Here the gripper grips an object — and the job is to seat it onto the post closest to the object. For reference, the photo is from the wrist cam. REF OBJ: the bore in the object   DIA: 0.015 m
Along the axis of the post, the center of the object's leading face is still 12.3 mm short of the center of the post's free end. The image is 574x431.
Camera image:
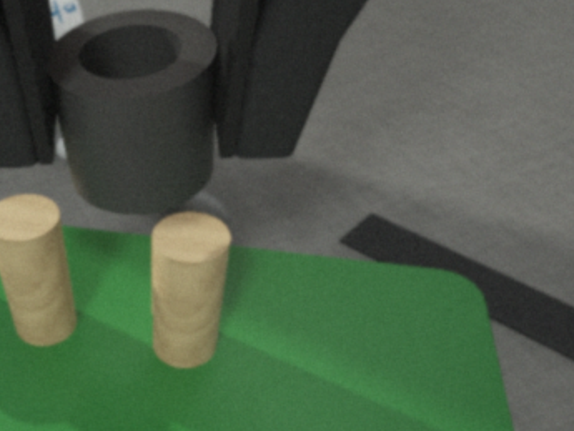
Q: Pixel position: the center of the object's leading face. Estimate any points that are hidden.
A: (141, 167)

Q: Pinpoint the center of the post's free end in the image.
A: (191, 236)

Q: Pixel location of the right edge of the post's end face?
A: (230, 236)

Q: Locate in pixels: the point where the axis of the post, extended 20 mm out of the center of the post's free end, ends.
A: (197, 134)

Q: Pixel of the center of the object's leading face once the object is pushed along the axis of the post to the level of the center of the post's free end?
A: (143, 225)

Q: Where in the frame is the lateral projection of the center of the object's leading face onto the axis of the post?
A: (194, 177)

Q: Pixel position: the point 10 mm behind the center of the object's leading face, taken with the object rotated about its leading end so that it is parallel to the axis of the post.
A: (140, 111)

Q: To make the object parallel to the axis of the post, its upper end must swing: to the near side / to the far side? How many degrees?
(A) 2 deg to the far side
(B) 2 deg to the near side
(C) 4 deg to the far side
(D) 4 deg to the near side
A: C

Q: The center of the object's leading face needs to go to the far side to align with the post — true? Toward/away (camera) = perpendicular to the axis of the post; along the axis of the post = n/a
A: no

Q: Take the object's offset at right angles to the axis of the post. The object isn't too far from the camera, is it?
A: Yes, it is.

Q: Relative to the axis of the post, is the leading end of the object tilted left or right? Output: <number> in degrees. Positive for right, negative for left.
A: +4

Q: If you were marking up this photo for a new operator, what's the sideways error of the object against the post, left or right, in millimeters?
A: Left, 9.0 mm

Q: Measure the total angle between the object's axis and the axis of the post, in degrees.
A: 5
